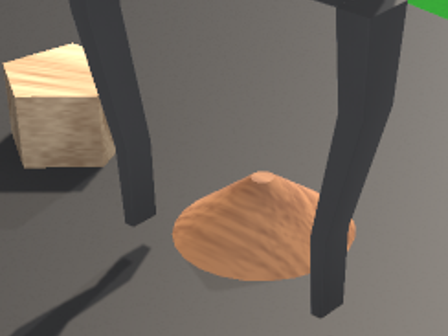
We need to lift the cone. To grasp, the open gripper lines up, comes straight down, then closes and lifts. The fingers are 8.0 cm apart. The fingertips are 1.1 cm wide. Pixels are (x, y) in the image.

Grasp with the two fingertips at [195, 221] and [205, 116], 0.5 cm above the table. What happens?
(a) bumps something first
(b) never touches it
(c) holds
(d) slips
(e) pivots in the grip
a
